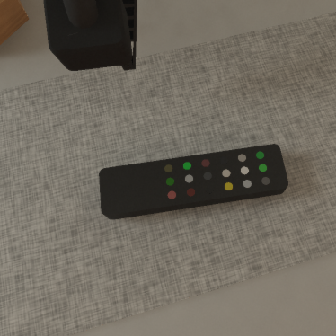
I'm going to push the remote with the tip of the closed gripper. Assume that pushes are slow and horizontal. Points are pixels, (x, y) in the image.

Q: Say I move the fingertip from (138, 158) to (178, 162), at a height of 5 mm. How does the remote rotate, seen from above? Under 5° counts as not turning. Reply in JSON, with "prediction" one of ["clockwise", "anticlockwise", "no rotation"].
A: {"prediction": "no rotation"}
